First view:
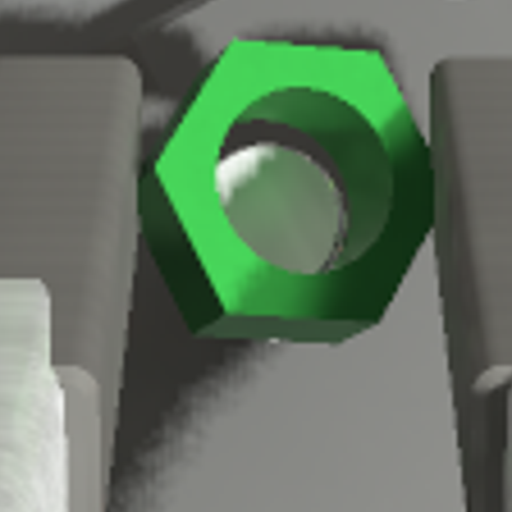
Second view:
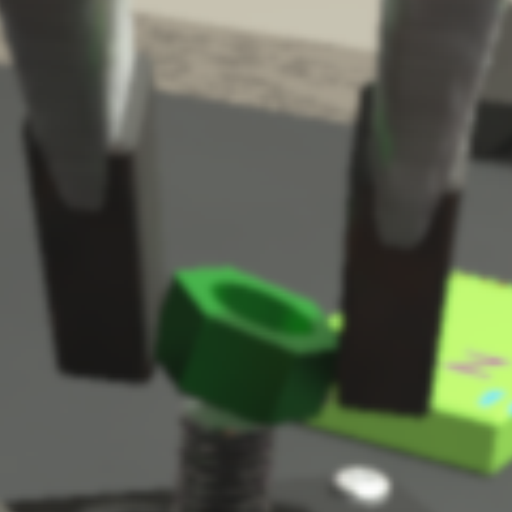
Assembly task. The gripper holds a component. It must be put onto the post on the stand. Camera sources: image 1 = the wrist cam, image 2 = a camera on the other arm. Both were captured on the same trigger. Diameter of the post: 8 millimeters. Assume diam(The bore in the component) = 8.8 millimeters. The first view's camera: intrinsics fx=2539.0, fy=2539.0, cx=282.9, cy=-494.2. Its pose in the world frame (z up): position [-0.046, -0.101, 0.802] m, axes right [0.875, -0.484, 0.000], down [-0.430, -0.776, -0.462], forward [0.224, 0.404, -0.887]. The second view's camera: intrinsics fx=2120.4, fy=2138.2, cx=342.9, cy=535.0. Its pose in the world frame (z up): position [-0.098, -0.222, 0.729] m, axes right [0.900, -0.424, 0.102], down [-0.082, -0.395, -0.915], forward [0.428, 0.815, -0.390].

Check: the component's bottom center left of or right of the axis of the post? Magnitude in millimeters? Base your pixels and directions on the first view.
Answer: 0.0 mm
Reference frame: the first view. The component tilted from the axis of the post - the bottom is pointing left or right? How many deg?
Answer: 16° left
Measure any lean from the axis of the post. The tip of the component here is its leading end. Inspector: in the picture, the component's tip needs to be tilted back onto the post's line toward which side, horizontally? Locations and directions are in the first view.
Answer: Right
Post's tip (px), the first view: [266, 219]
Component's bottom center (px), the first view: [265, 207]
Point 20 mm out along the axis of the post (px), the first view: [264, 121]
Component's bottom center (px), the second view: [231, 385]
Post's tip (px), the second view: [229, 411]
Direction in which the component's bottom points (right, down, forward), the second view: [-0.38, 0.84, 0.38]
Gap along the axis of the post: 2.1 mm
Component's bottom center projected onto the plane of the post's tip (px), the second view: [229, 410]
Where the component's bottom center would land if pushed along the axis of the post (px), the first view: [266, 216]
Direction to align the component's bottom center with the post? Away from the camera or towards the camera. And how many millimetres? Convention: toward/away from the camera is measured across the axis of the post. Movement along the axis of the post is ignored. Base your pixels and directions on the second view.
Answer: 0.1 mm towards
